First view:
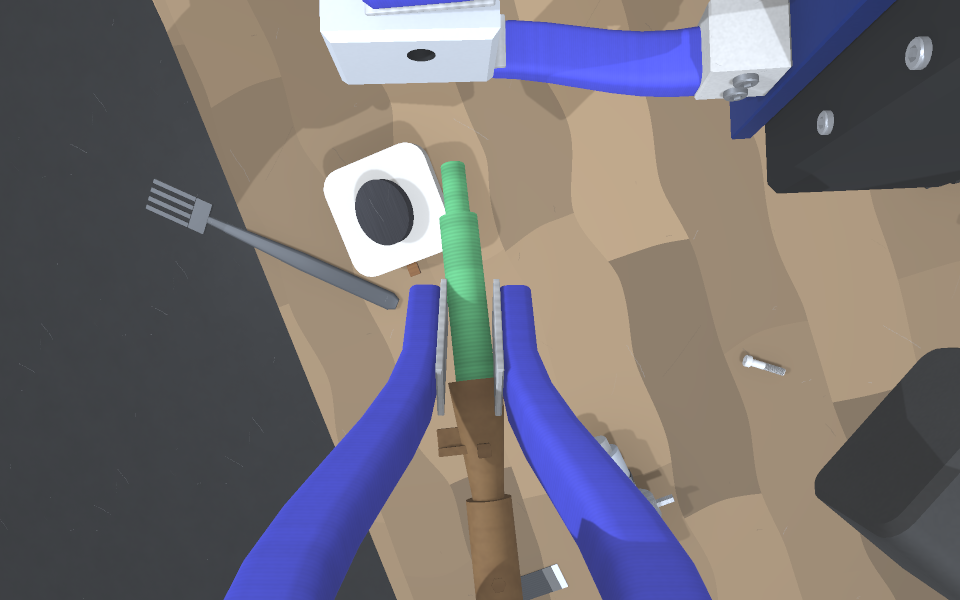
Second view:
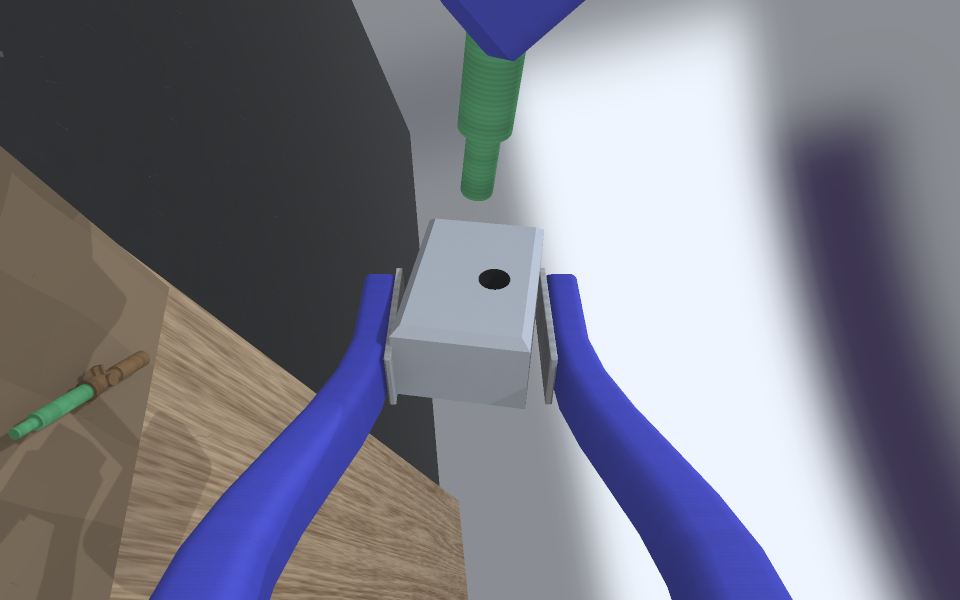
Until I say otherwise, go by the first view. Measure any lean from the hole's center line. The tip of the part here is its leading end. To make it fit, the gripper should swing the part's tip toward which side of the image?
Right
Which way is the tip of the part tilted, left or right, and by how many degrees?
Left, 3.9 degrees
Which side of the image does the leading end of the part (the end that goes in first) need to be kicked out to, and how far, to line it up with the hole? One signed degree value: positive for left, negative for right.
-3.9°
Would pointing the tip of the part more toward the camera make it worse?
No
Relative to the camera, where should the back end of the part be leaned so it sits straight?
Away from the camera
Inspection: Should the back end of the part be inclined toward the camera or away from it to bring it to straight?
The back end should be inclined 6.6° away from the camera.
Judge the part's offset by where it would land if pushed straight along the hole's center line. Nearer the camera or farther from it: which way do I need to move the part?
Nearer the camera.
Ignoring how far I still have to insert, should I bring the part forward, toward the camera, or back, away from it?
I should bring it forward.
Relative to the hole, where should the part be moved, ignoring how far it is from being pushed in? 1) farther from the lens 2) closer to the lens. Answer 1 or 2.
2
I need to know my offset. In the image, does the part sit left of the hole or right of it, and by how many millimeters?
Right of it, 5.4 mm
